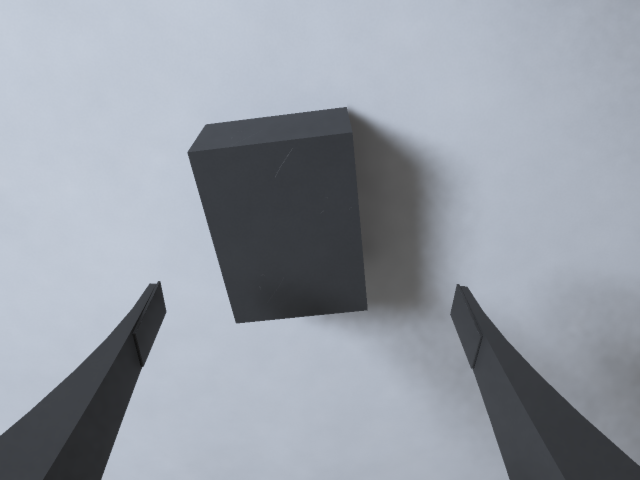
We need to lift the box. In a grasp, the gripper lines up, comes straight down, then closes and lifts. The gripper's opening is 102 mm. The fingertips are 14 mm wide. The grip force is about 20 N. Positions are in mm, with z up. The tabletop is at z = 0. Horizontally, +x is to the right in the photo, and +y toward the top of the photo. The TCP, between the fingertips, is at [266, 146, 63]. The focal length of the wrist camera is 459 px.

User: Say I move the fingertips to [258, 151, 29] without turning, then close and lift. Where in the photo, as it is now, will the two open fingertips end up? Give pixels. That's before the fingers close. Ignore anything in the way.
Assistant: [165, 235] and [415, 238]

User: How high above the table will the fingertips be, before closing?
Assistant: 29 mm

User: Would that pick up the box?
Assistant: Yes
